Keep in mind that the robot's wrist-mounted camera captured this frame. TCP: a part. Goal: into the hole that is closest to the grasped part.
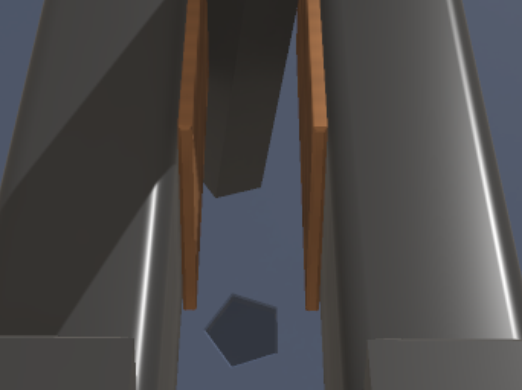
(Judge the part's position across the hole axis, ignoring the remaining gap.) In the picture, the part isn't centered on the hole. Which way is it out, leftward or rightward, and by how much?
Leftward, 1 mm

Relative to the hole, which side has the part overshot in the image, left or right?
Left

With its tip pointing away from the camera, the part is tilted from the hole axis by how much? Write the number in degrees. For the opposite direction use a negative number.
-3

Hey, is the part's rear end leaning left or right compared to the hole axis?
right

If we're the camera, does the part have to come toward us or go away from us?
toward us

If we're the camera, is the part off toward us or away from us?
away from us

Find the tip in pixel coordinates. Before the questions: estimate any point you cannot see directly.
(228, 165)

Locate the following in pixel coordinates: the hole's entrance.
(244, 330)

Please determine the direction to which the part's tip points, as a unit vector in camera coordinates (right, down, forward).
[-0.10, 0.60, 0.79]

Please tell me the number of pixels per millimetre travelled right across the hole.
8.6

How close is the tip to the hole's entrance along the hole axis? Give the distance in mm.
35 mm

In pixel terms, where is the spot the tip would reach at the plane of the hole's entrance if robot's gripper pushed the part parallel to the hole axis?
(231, 301)

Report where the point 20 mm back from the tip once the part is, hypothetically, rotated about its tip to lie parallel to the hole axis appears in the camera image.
(226, 56)

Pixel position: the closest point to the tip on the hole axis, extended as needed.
(243, 198)
